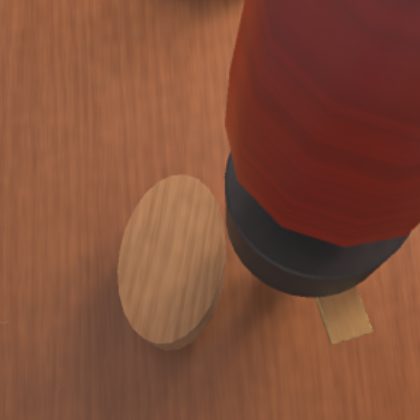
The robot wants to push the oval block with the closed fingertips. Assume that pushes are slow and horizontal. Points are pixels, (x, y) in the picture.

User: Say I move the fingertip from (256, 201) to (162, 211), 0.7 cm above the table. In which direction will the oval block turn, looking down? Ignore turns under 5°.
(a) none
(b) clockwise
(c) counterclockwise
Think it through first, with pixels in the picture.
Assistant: In the picture, it goes mostly left.
The center of mass is at (175, 264). Projected to the push's height, it's at (177, 269).
The push's line passes above the center of mass.
Pushing left, above the center of mass, turns it counterclockwise.
Answer: c
